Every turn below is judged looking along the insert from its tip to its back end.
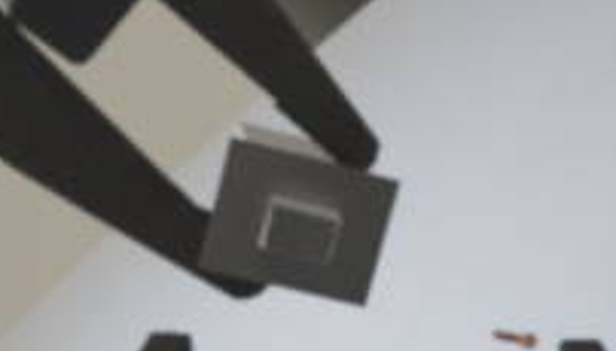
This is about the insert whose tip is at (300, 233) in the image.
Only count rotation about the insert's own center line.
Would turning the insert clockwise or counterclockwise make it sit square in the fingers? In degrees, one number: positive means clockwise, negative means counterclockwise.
26
